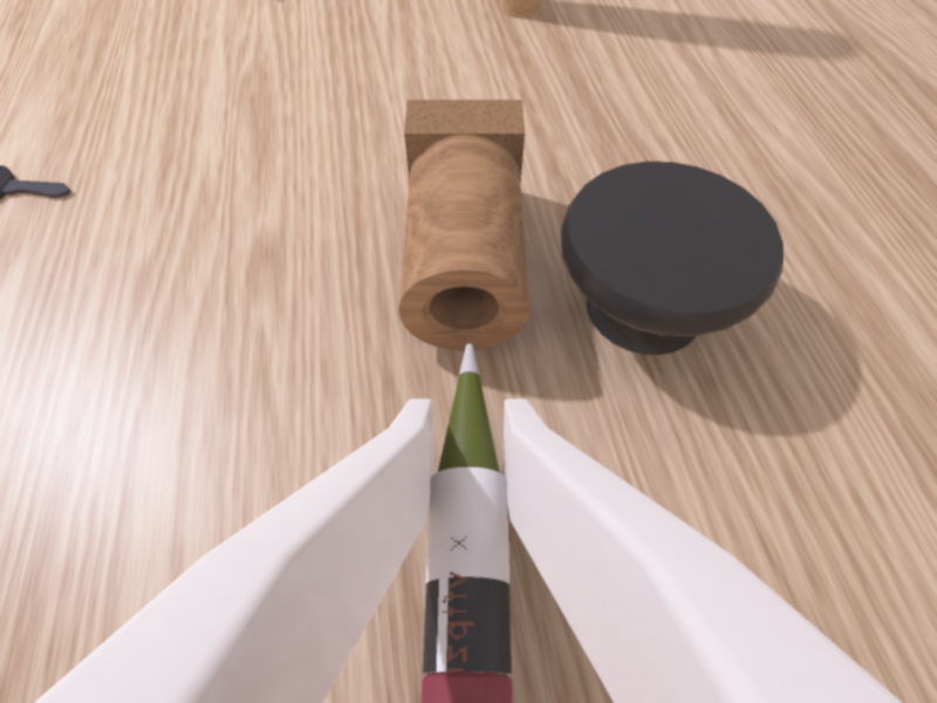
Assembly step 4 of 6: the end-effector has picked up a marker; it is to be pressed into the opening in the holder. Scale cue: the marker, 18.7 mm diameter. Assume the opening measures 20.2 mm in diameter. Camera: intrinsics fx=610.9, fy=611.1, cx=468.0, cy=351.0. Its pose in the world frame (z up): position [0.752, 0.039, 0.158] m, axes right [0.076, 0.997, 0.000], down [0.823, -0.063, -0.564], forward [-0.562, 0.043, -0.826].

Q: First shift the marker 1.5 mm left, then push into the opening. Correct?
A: Not yet. Swing the marker's back end 3.1° closer to the camera, pivoting on its leading end. Then make that move, and guide it straight in.
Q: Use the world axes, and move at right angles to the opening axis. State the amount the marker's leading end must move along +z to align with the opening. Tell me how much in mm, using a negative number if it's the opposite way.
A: -0.4
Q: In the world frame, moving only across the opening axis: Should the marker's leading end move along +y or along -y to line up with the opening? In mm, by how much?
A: 1.5 mm -y
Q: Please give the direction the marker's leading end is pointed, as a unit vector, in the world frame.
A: [-1.00, 0.08, 0.05]
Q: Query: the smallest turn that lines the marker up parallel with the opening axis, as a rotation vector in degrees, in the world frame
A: [0, -3, 0]
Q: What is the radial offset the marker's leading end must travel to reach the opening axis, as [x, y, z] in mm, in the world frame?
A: [-0.1, -1.5, -0.4]
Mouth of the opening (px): (464, 314)
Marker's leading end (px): (469, 345)
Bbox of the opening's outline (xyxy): [429, 291, 499, 334]
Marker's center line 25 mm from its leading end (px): (468, 429)
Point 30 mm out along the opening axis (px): (463, 405)
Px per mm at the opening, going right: 3.5
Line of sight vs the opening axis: 52.2°
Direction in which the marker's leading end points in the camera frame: [0.01, -0.85, 0.52]
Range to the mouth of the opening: 17.6 cm
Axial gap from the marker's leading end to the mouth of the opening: 11.4 mm
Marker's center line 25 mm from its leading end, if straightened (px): (469, 427)
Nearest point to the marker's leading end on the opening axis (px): (464, 346)
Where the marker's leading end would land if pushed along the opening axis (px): (469, 313)
